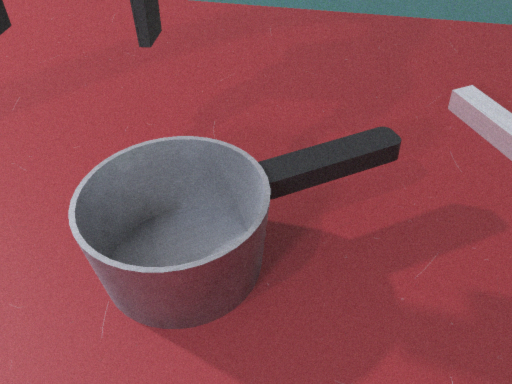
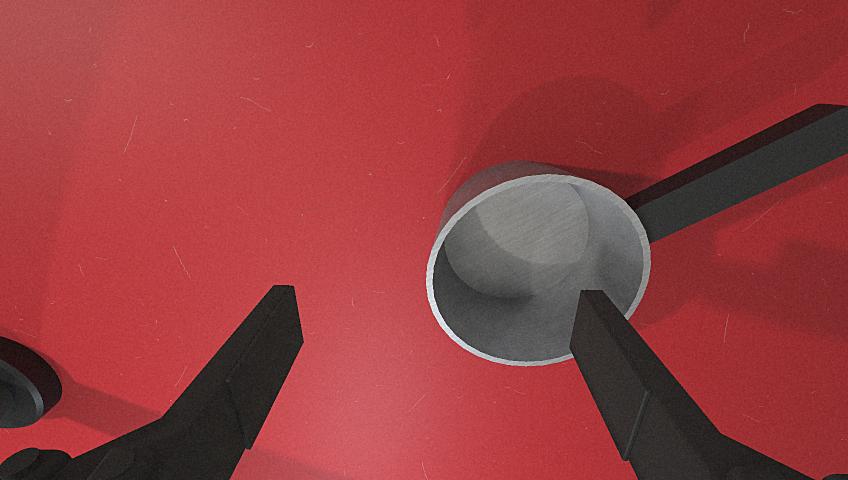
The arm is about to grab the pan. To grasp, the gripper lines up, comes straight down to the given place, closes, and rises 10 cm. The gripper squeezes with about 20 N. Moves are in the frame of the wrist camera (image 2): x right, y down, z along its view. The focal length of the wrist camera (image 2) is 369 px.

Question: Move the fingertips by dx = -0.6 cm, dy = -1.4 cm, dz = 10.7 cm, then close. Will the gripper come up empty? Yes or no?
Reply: No

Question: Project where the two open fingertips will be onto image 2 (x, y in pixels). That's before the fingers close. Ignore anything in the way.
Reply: (350, 255) and (489, 256)

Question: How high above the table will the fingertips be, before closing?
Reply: 3.7 cm
